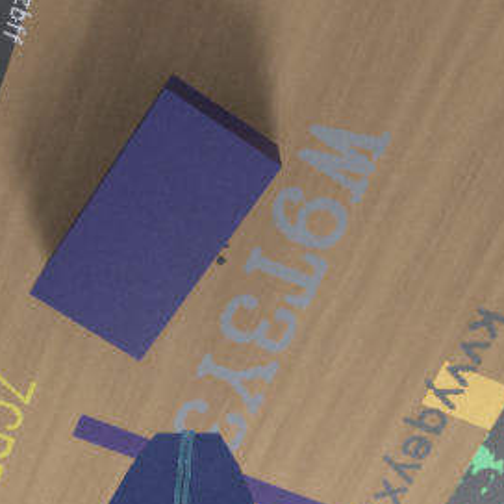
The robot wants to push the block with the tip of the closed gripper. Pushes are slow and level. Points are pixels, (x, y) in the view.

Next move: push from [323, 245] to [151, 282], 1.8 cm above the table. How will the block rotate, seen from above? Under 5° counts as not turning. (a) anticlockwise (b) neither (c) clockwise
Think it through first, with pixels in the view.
In the view, it goes mostly left.
The center of mass is at [155, 217]. Projected to the push's height, it's at [154, 221].
The push's line passes below the center of mass.
Pushing left, below the center of mass, turns it clockwise.
Answer: c
